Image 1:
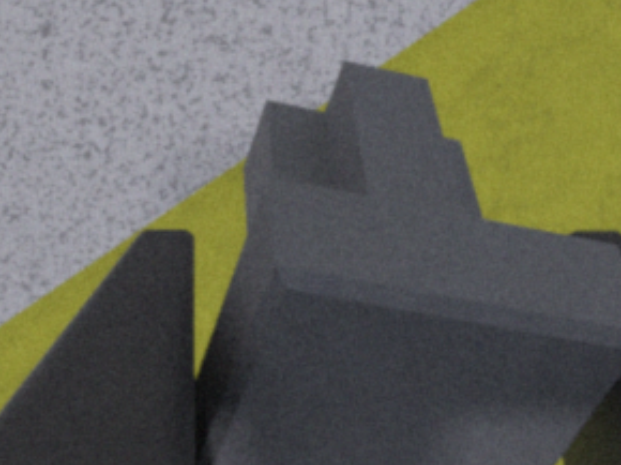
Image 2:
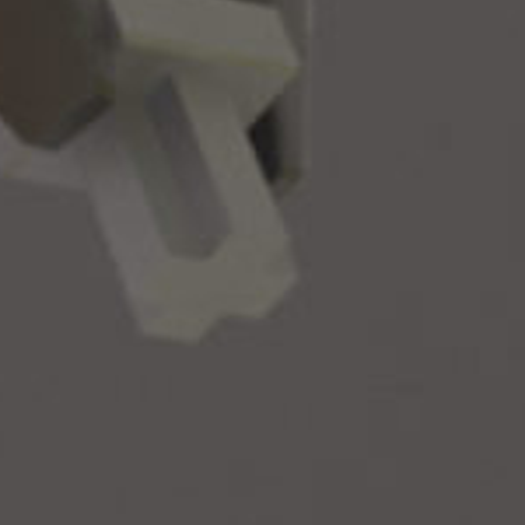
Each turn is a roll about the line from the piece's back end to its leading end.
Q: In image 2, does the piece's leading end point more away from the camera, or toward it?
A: Toward
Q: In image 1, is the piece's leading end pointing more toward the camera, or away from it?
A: Away
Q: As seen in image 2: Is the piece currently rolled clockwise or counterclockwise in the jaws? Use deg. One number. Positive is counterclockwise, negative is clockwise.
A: +14
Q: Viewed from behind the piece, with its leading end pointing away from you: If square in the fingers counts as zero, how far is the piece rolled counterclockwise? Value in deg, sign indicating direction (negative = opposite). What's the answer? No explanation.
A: -14
